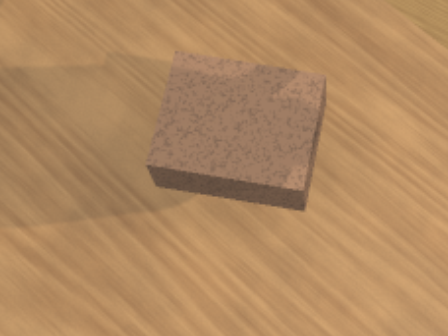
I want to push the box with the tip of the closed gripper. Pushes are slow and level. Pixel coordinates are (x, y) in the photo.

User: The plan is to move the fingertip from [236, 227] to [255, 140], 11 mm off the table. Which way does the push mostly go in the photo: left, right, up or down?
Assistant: up

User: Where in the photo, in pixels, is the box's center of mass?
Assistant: [240, 131]

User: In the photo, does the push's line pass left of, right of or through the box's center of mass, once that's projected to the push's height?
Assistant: Right of it

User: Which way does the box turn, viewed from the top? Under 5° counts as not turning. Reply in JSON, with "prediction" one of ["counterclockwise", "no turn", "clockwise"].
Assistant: {"prediction": "counterclockwise"}
